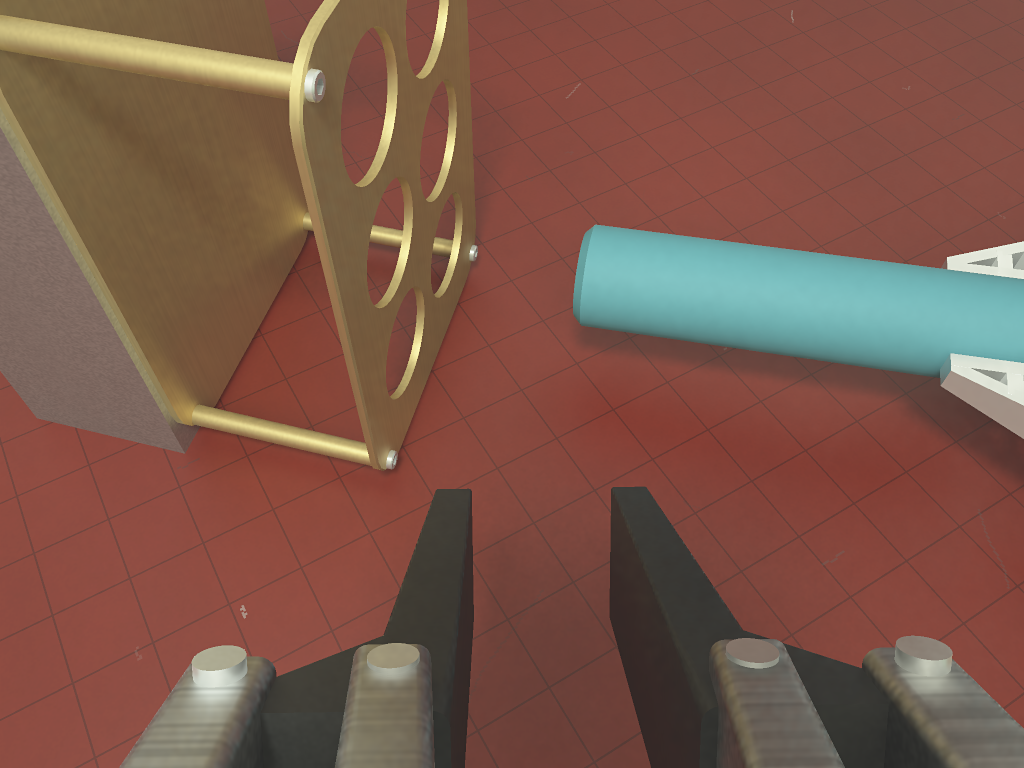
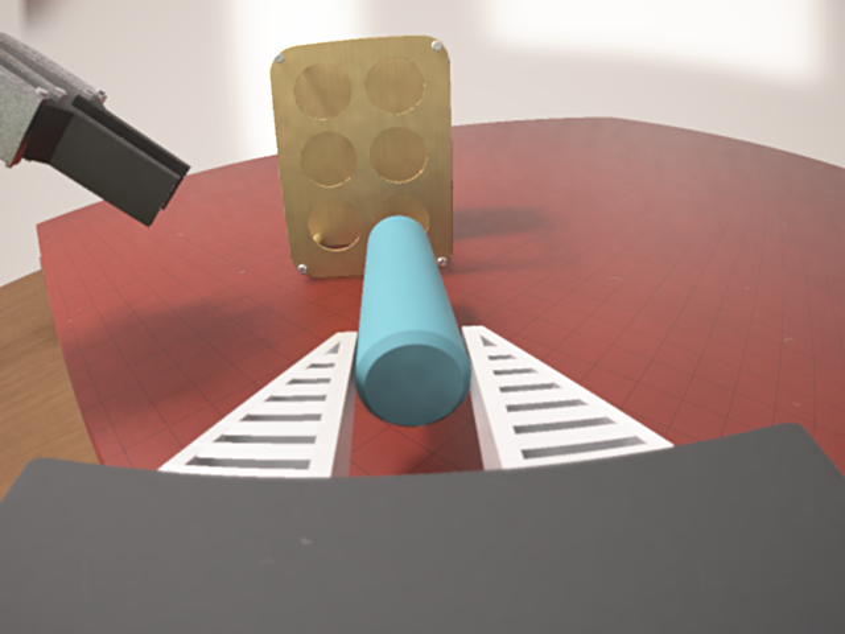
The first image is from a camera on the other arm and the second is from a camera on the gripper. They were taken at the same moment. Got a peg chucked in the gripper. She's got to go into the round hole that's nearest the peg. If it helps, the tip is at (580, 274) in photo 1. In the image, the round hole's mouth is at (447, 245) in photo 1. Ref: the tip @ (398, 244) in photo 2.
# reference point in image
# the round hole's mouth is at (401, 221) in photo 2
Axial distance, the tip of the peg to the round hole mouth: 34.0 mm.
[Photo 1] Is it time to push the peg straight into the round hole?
Not yet. Tilt the peg's rear end 3° down in the image, pivoting on its tip. Move the peg 1 mm up in the image and 1 mm away from the camera. Then push it straight in.
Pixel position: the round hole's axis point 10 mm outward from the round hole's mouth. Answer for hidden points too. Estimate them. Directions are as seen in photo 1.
(486, 253)
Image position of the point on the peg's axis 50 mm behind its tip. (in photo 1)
(793, 303)
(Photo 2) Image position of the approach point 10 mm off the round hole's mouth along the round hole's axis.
(401, 227)
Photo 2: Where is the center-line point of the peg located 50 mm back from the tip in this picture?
(403, 291)
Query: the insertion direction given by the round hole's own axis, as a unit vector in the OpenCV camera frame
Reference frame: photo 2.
[-0.03, -0.48, 0.88]
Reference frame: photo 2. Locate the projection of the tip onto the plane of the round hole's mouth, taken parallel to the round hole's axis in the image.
(398, 220)
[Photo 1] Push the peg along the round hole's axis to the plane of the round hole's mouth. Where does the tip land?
(445, 248)
